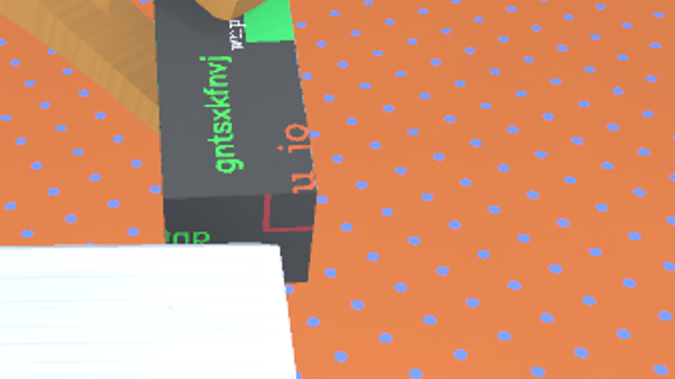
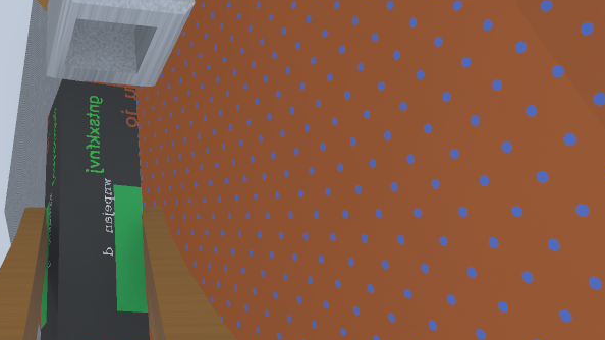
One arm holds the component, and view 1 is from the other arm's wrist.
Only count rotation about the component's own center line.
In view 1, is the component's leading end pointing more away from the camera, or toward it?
Toward
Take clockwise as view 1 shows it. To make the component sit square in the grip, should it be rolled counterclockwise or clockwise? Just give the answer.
Clockwise
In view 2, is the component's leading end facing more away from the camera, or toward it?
Away
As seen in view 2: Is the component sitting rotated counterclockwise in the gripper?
No
